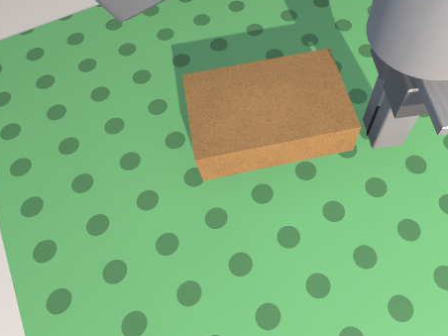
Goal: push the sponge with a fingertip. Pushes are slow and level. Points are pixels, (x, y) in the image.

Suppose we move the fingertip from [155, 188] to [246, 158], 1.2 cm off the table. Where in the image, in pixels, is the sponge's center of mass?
[268, 112]

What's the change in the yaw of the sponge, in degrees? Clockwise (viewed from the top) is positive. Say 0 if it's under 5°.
-14
